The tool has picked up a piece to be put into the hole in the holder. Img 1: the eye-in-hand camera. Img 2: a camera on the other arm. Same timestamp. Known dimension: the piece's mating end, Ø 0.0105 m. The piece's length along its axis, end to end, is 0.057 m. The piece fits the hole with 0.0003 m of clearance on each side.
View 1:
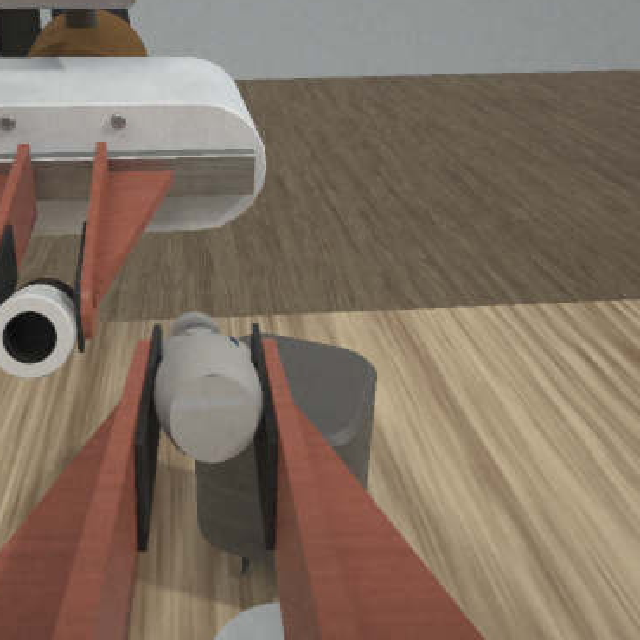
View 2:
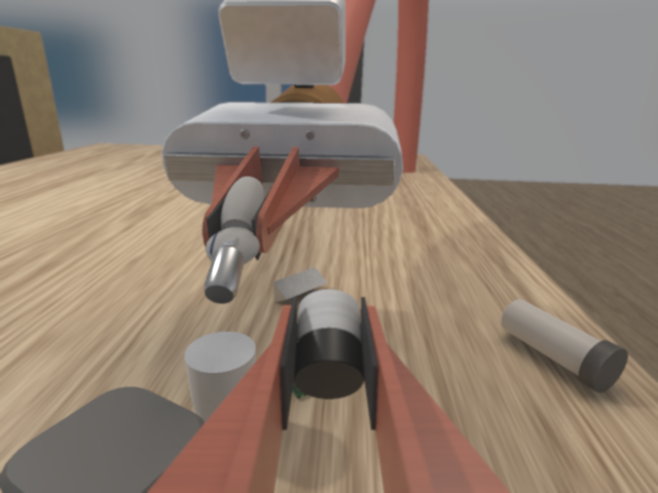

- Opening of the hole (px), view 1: (29, 337)
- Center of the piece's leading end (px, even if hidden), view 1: (194, 336)
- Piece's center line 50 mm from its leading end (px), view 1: (210, 403)
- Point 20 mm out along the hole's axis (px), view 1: (11, 363)
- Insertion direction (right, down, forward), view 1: [-0.11, -0.07, 0.99]
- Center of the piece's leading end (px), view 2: (219, 294)
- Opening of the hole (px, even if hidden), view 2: (328, 309)
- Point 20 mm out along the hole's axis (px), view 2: (328, 263)
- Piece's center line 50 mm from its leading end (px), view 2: (246, 197)
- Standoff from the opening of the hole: 5.9 mm
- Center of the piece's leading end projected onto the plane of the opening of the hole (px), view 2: (215, 309)
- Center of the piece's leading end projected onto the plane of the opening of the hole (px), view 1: (192, 329)

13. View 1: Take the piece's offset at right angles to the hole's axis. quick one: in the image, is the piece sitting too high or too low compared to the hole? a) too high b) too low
a

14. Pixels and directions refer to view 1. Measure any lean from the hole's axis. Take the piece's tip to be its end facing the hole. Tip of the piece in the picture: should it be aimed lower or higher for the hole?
higher

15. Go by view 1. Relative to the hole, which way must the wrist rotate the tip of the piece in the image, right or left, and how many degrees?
Left, 1.5 degrees

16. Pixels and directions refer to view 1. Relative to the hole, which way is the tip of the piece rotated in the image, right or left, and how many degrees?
Right, 1.5 degrees

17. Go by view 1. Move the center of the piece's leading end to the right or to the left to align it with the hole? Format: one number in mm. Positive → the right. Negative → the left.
-33.8

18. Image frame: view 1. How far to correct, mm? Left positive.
33.8 mm

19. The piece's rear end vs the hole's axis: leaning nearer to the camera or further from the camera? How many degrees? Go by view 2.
Nearer, 3.2°

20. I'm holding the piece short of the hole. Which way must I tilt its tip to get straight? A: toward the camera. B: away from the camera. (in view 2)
A
